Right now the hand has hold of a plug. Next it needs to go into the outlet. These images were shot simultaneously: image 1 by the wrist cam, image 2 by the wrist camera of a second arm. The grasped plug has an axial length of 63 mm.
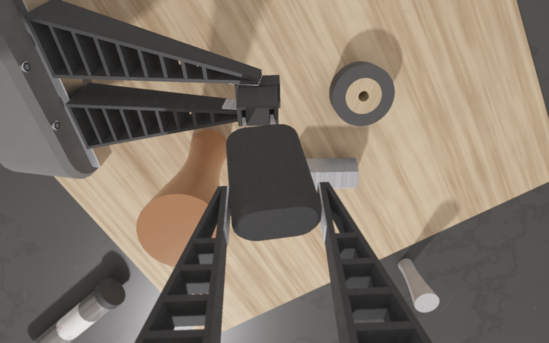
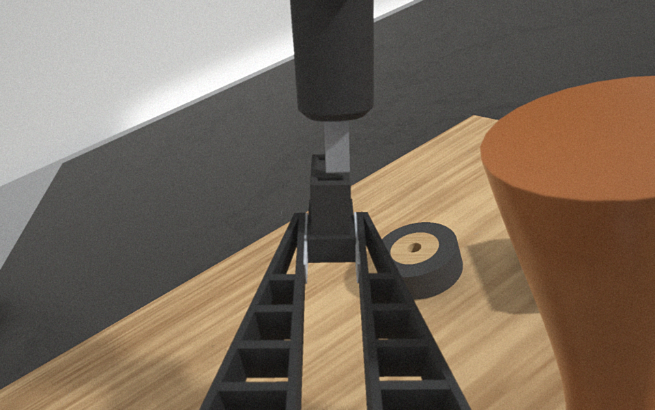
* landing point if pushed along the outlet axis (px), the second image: (337, 167)
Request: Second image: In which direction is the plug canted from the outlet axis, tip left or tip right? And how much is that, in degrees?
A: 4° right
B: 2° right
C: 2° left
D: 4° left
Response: B
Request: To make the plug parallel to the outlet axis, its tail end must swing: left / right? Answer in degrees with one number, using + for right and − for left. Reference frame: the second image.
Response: 2
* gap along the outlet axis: 1 mm
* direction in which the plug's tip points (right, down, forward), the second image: [0.05, 0.91, 0.42]
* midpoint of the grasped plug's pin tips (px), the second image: (337, 164)
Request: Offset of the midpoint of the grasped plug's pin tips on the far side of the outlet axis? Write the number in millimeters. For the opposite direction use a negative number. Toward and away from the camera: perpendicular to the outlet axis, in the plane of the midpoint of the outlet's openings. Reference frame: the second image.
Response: 0
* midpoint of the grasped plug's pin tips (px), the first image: (258, 121)
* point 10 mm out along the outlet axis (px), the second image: (329, 134)
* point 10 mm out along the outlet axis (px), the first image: (257, 129)
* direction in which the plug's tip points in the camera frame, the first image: [-0.13, -0.65, 0.75]
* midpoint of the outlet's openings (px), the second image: (330, 167)
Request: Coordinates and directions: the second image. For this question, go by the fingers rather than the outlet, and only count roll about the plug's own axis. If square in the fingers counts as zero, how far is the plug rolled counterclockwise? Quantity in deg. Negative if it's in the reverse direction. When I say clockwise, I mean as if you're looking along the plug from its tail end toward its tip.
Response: 0
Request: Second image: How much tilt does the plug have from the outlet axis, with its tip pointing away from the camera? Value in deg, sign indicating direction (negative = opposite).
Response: -6
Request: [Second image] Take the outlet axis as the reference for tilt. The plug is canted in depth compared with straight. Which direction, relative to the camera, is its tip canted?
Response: Toward the camera
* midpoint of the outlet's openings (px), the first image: (257, 116)
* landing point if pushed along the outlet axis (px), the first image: (258, 120)
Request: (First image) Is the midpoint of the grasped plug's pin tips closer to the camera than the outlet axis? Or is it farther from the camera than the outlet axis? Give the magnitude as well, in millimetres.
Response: 2 mm farther
